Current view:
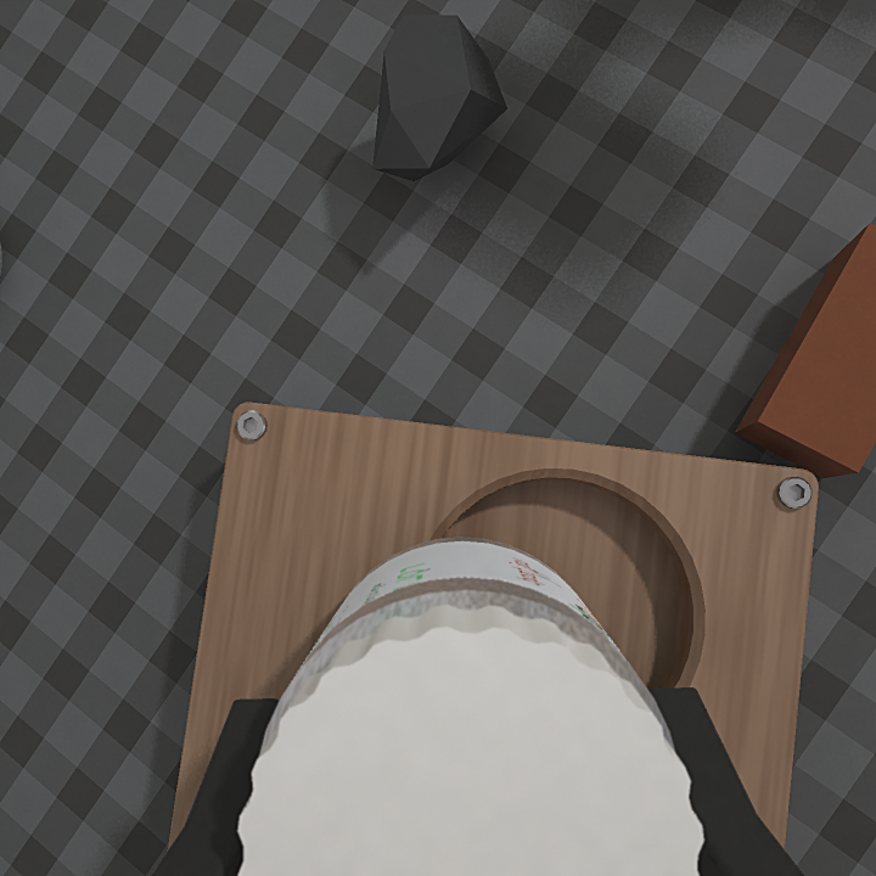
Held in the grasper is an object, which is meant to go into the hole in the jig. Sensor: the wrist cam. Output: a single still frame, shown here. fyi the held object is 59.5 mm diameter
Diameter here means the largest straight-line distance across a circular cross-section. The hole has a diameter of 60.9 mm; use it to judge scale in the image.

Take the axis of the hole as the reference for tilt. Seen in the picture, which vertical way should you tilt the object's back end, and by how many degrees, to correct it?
Up, 5.7°
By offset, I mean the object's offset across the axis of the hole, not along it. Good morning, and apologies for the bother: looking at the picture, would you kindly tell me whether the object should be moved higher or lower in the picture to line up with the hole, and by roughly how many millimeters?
Higher, by 11.9 mm
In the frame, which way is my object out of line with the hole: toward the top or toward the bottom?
bottom
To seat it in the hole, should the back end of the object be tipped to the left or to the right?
left
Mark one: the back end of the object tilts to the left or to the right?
right
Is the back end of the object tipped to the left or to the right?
right
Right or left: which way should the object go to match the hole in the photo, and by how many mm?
Right, 20.4 mm
